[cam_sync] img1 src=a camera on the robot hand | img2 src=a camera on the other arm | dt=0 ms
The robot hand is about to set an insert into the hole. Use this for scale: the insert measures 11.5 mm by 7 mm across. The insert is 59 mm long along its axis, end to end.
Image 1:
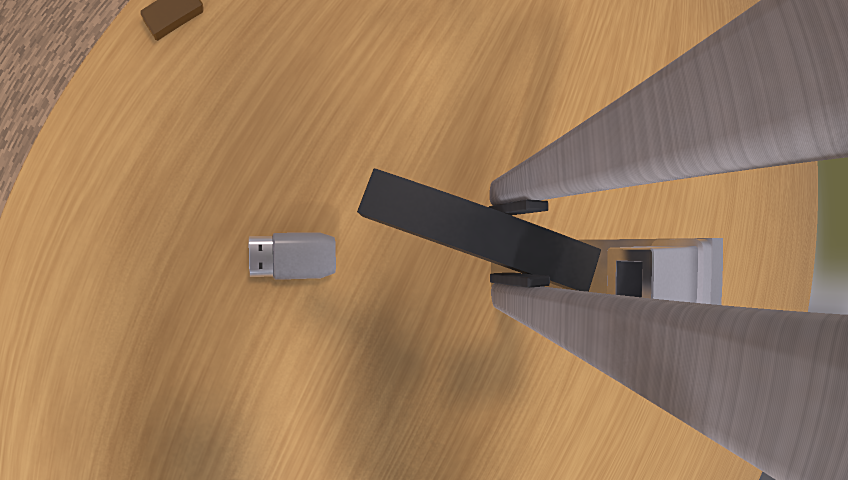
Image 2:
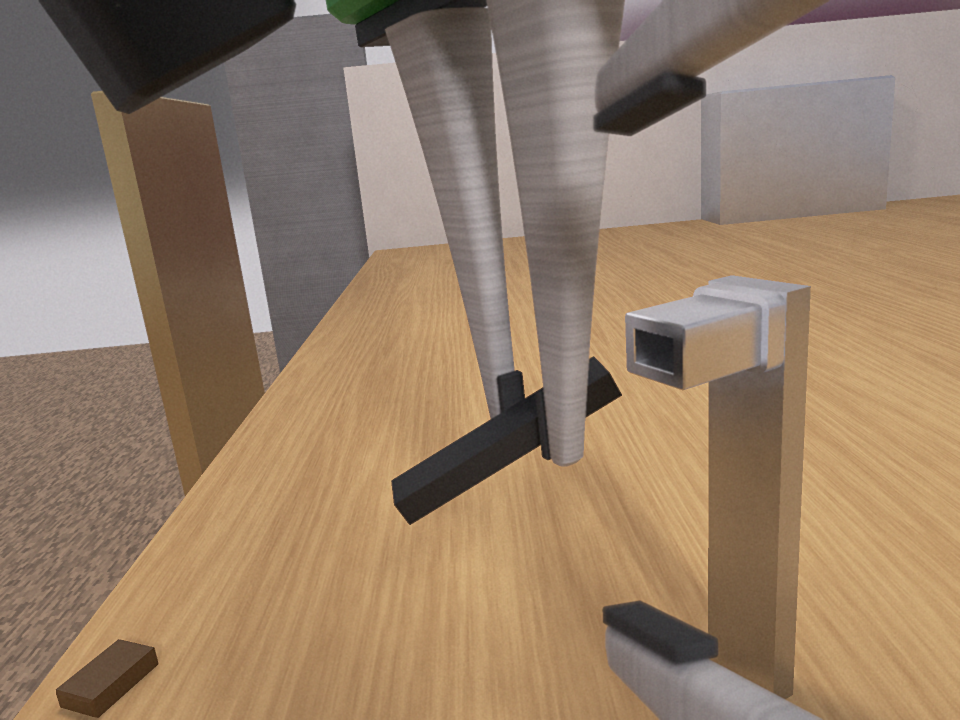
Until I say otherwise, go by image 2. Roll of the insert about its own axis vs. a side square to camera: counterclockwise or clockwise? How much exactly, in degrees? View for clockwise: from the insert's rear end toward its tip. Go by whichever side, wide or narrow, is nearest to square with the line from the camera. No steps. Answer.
29° clockwise
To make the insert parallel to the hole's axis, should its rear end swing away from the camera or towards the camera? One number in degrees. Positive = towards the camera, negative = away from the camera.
30
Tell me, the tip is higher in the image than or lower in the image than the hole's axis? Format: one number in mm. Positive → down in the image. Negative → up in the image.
2.6
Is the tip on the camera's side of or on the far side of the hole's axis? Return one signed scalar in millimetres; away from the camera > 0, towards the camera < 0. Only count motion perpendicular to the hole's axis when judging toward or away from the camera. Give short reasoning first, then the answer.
Image 2: tip at x=607, y=375, hole at x=653, y=350
Image 1: tip at x=589, y=271, hole at x=628, y=286
Let g be the gap along the axis, d the offset away from image 2's camera, and s the offset downward in image 2
s ≈ 2.6 mm
In image 2 it looks 11.8 mm out along the axis: 0.76 g + 0.65 d - 0.01 s = 11.8
In image 1 it looks -5.1 mm across the axis (down is positive): -0.98 d + 0.21 s = -5.1
Solving: g = 10.6 mm, d = 5.8 mm
Answer: 5.8
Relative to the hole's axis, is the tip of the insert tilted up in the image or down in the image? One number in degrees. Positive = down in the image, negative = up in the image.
-15
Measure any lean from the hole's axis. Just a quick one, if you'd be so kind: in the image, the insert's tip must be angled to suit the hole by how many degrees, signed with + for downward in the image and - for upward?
+15°
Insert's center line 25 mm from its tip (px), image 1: x=499, y=238
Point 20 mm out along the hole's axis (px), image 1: x=577, y=293
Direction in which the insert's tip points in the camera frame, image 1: [0.94, 0.33, -0.05]
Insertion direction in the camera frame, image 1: [0.91, -0.01, 0.41]
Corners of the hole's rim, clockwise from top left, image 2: x=634, y=328, x=672, y=338, x=673, y=373, x=635, y=361
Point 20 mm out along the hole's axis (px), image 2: x=587, y=369
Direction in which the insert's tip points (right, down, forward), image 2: [0.85, -0.53, -0.03]
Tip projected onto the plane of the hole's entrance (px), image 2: x=641, y=365
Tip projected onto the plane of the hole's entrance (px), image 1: x=615, y=269
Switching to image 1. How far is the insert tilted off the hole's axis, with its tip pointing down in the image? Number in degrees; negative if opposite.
24
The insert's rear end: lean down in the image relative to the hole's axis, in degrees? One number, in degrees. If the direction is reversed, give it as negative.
-24
